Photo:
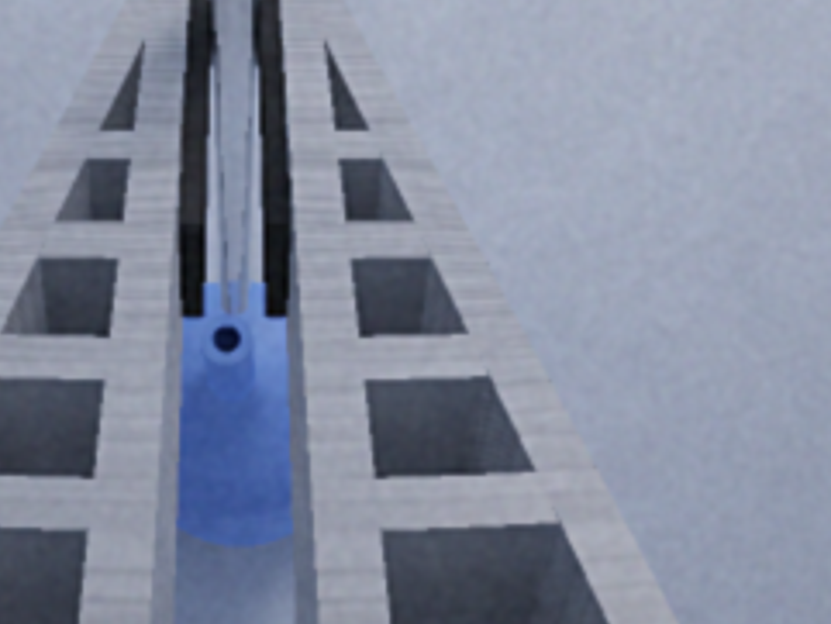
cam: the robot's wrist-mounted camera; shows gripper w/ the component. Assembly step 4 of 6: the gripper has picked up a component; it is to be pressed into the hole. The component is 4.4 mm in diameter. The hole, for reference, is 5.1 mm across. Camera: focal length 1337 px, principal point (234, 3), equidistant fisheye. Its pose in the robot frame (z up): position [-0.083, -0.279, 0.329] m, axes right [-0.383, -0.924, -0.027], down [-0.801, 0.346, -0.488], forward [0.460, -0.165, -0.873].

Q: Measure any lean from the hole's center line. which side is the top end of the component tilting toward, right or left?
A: right

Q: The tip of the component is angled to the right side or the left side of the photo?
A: It is angled to the left side.

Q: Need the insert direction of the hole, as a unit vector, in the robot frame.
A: [0.00, 0.00, -1.00]

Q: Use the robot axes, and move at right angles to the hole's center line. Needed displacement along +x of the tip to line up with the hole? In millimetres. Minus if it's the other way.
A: 2

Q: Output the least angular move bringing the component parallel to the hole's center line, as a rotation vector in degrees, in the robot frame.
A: [-1, 1, 0]
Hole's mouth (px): (226, 338)
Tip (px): (234, 302)
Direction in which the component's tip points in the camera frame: [0.00, 0.47, 0.88]
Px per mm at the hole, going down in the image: 5.4
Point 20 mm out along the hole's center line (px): (222, 307)

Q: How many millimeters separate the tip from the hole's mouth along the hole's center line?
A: Hard to tell when looking along the axis: roughly 13 to 38 mm. A side view would settle it.
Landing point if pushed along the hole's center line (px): (238, 344)
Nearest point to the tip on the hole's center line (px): (221, 295)
